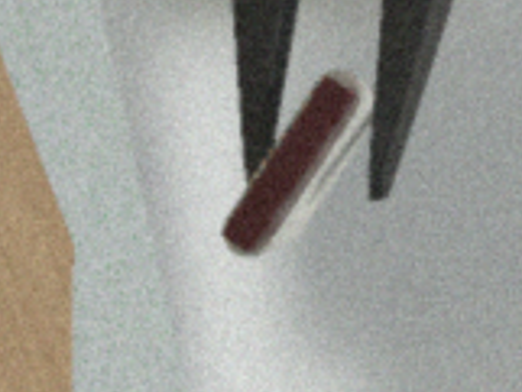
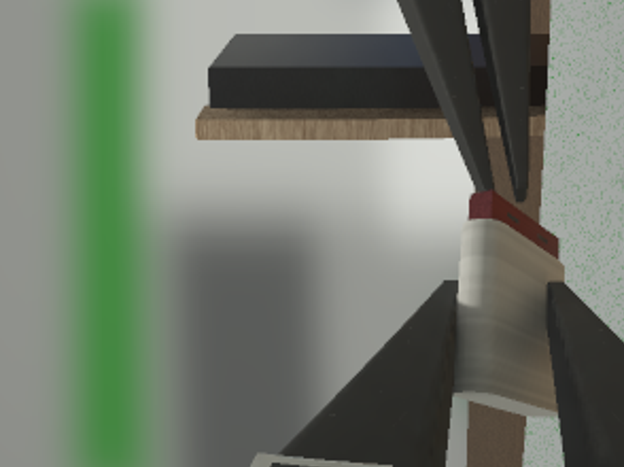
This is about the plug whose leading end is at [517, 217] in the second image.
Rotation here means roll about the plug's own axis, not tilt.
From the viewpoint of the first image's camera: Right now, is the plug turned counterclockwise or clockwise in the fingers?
Clockwise
